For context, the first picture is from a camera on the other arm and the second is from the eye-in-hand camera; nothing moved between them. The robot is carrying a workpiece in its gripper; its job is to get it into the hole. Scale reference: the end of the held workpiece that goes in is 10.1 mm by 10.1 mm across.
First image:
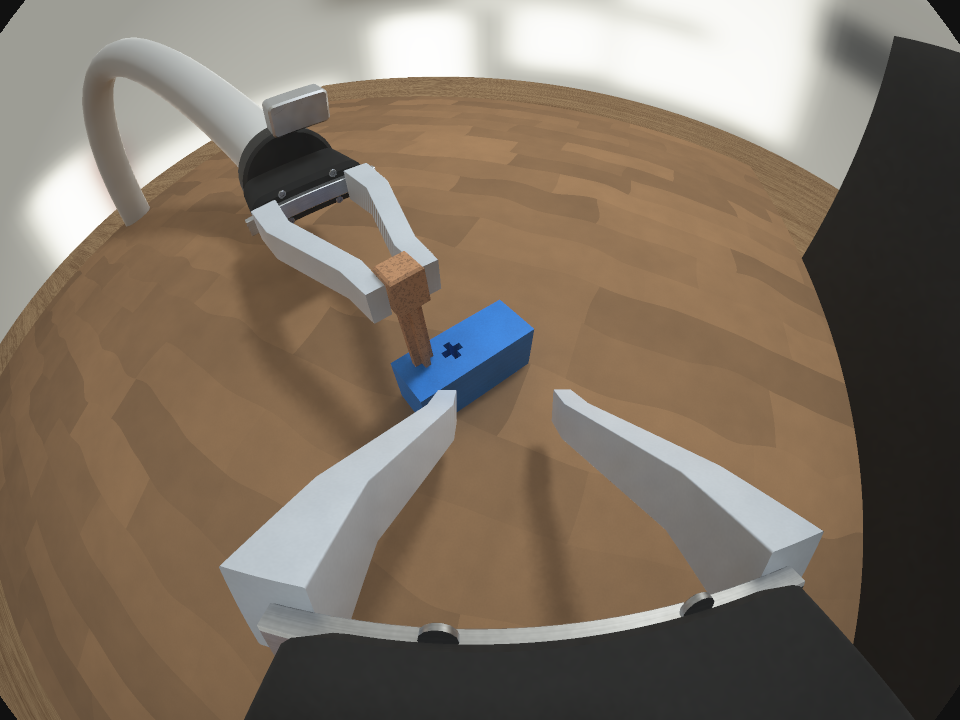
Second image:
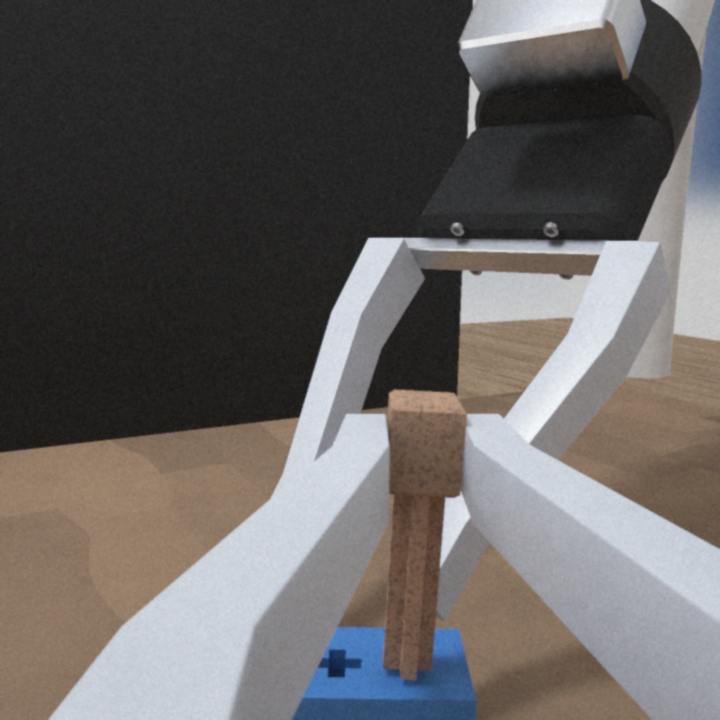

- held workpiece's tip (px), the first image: (423, 359)
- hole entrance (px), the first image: (452, 350)
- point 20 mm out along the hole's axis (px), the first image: (449, 322)
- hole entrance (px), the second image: (336, 663)
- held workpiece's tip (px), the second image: (406, 666)
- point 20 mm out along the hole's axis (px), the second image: (338, 575)
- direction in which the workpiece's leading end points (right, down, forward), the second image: [-0.06, 0.98, 0.18]
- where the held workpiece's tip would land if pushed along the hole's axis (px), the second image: (406, 672)
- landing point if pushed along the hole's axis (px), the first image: (423, 361)
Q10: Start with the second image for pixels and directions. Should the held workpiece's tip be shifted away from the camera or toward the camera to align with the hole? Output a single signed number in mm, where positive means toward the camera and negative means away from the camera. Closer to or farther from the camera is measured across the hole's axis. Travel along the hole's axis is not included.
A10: -2.7
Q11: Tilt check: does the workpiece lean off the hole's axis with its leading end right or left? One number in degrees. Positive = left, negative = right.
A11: 2
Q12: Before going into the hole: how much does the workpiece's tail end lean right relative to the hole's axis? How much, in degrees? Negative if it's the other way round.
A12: 2
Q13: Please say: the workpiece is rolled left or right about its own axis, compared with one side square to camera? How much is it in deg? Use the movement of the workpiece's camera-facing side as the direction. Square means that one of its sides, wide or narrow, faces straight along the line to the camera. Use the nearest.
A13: right, 6 degrees
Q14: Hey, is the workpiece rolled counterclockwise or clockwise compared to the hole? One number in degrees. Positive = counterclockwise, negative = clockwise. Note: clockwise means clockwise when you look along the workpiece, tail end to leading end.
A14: 0
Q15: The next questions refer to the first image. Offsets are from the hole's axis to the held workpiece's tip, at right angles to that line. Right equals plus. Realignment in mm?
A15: 14.6 mm
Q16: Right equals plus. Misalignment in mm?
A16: -14.6 mm
